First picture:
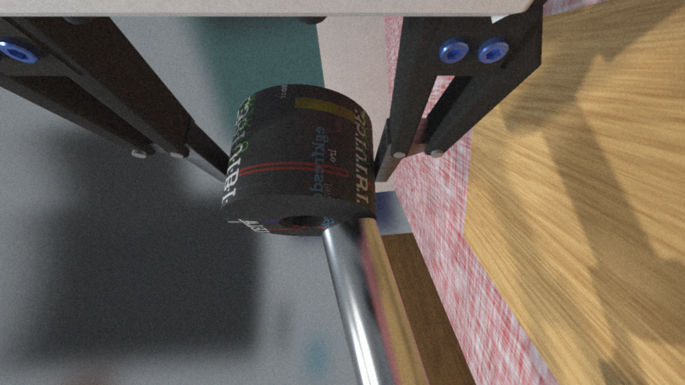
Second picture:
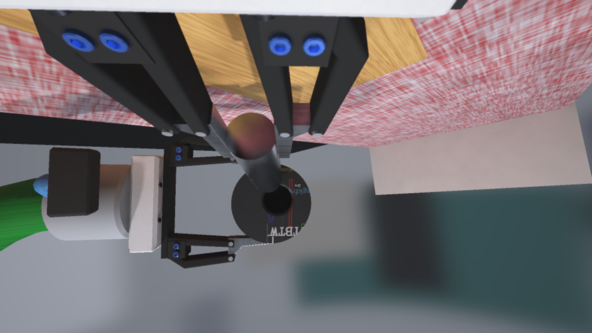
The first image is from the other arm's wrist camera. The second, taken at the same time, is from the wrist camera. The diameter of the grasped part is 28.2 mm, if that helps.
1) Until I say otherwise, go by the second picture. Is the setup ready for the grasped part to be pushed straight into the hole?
Not yet. Tilt the grasped part's back end 2° to the right and 15° toward the bottom of the picture, pivoting on its leading end. Move the grasped part 10 mm to the right and 21 mm toward the bottom of the picture. Then push it straight in.
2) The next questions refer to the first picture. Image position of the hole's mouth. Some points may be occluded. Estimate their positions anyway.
(309, 223)
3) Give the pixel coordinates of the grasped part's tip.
(348, 229)
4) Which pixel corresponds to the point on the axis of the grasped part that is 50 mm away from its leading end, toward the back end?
(379, 338)
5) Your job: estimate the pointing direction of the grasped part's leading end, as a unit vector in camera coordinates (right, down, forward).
[-0.26, -0.89, 0.39]
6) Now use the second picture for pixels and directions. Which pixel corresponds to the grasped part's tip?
(267, 178)
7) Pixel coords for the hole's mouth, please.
(277, 199)
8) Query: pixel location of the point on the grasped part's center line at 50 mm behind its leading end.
(261, 162)
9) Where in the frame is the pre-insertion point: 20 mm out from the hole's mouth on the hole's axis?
(277, 202)
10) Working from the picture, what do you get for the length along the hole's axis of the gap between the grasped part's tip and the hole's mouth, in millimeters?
5 mm
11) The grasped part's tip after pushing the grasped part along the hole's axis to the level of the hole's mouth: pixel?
(267, 178)
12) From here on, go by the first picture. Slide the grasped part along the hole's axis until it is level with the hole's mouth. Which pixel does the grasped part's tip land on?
(348, 219)
